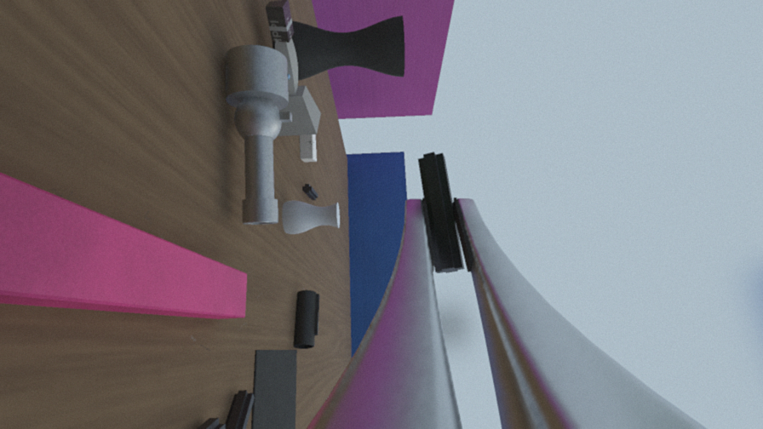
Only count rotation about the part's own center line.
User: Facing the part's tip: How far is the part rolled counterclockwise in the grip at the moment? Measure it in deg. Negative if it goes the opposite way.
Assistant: -18
